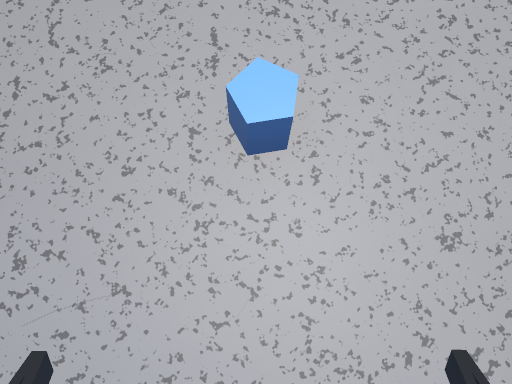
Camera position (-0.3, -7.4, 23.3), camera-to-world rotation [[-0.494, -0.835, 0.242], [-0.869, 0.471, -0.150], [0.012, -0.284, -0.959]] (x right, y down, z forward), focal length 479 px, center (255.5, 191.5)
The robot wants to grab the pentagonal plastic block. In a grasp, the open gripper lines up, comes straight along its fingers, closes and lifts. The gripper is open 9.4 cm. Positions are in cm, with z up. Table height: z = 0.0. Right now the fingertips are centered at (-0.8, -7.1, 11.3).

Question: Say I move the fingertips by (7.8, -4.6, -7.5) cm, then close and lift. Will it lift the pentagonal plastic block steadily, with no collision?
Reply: No

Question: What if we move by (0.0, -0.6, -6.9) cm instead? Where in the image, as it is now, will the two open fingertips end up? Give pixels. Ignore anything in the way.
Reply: (139, 342) and (388, 342)
